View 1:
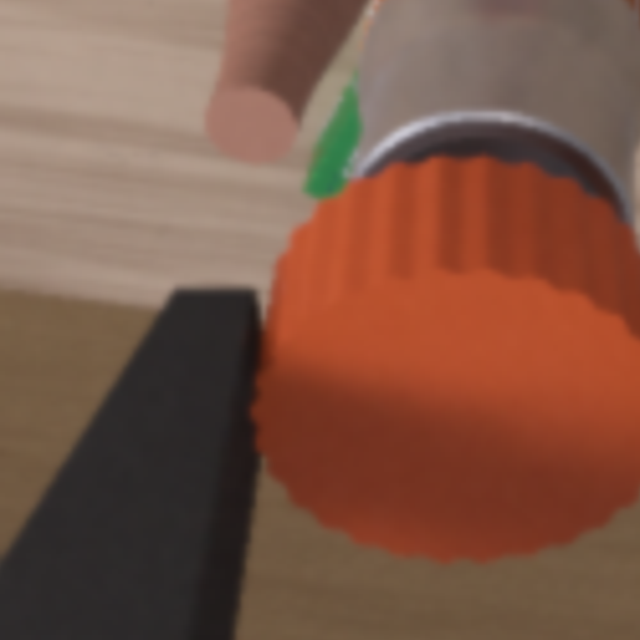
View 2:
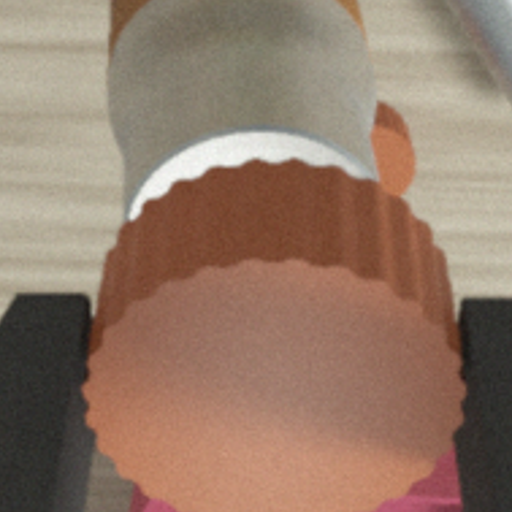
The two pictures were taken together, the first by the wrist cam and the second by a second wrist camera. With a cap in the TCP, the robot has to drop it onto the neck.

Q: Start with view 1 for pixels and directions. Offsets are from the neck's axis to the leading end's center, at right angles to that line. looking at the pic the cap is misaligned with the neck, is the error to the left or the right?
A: to the left

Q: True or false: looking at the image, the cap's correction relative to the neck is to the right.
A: True

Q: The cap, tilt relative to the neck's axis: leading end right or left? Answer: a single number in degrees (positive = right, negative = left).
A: -4.6

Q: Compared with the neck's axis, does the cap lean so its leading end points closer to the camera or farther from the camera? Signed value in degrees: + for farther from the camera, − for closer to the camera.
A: -0.5

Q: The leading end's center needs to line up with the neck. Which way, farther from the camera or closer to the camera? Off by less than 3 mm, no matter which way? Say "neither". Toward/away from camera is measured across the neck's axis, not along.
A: neither
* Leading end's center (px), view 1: (464,309)
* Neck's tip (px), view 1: (487,234)
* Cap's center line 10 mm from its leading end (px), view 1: (463,399)
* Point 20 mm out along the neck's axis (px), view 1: (468,402)
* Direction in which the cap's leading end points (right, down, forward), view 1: [-0.01, -0.59, 0.81]
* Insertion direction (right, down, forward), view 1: [0.07, -0.58, 0.81]
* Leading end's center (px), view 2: (275,298)
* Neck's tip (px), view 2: (255,235)
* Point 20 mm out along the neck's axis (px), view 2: (270,392)
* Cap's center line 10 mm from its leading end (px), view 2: (275,379)
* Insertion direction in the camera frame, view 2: [-0.08, -0.60, 0.79]
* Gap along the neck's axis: 9.2 mm
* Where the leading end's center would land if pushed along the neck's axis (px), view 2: (268,231)
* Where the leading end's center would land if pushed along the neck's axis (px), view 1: (473,237)

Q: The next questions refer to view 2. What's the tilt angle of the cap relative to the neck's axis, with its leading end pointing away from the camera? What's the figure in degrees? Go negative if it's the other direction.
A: +1.3

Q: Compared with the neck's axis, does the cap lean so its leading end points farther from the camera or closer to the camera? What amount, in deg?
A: Farther, 1.3°

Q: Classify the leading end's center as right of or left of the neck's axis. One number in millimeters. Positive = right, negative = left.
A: +1.2

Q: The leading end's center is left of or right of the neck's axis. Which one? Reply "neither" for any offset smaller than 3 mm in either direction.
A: neither
